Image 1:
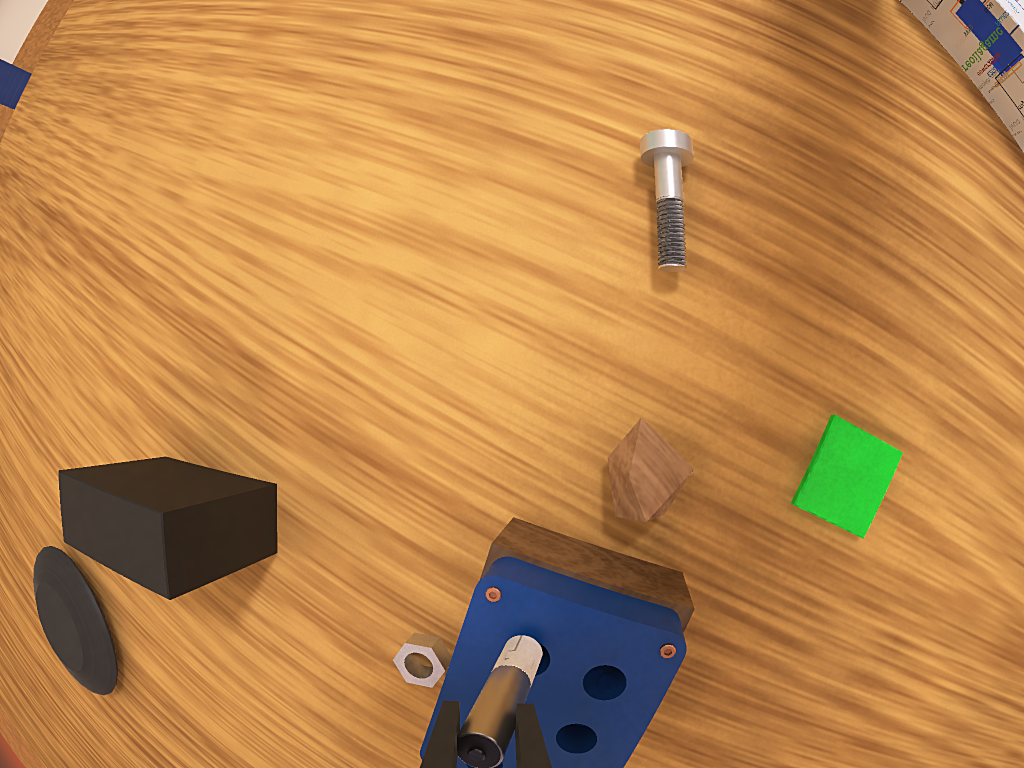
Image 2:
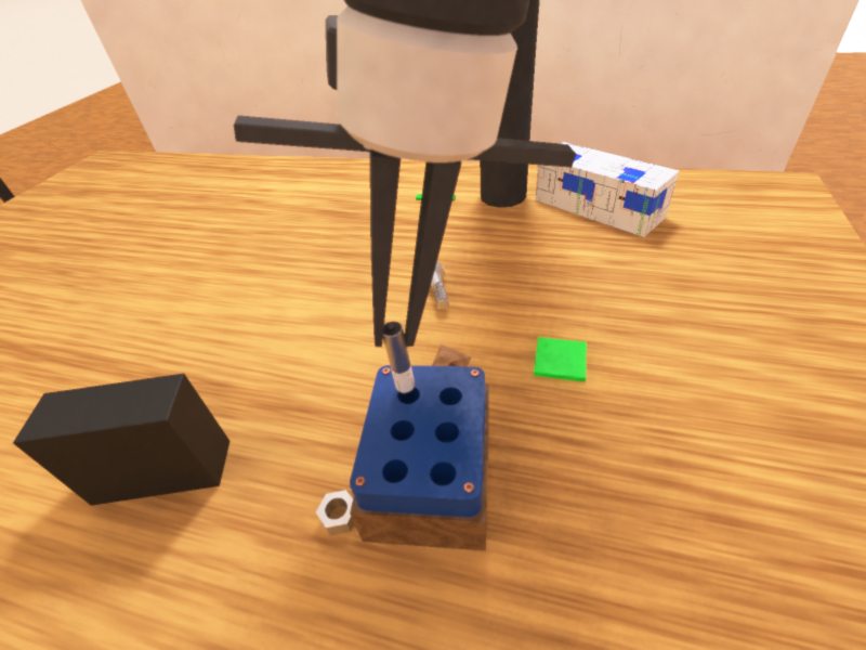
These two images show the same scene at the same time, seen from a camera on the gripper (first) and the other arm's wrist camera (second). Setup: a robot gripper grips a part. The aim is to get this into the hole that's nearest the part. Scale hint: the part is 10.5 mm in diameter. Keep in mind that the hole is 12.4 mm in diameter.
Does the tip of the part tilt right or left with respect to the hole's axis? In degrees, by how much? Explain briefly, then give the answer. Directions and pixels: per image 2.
Tip at (405, 385)
30 mm back along its center line: (396, 348)
If it were straight, that would be at (397, 346)
The difference has a component of 1.6 px left
At about 2.01 px/mm, that's 1.6 / 2.01 = 0.8 mm
Its rear end leans asin(0.8 / 30) = 2° that way, so its tip points right
So: 2 deg right
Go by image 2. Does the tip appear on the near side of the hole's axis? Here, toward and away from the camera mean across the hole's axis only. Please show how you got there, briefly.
Image 2: tip at (405, 385), hole at (408, 394)
Image 1: tip at (523, 650), hole at (528, 658)
Let g be the gap along the axis, d the offset away from image 2's camera, and s the offset to the right in image 2
s ≈ -0.8 mm
In image 2 it looks 5.5 mm out along the axis: 0.64 g + 0.77 d = 5.5
In image 1 it looks -1.6 mm out along the axis: 0.52 g - 0.82 d - 0.23 s = -1.6
Solving: g = 3.4 mm, d = 4.3 mm
So: No
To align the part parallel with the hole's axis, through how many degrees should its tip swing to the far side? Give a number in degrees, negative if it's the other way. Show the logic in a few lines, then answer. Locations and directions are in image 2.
If it were straight, the part would be seen about 41° from end-on
It's seen about 39° from end-on
Its rear end leans 41 - 39 = 2° to the near side, so its tip points to the far side
So: -2
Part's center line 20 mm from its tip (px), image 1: (506, 690)
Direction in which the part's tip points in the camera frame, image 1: [0.24, -0.01, 0.97]
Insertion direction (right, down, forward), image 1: [0.21, 0.02, 0.98]
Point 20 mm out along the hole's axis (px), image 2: (404, 370)
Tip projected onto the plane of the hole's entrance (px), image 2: (406, 389)
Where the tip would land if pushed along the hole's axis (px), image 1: (525, 645)
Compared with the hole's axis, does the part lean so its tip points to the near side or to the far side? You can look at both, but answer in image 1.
Near side
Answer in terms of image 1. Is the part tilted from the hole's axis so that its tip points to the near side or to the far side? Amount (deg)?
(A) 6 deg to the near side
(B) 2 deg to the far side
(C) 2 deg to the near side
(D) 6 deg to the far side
C
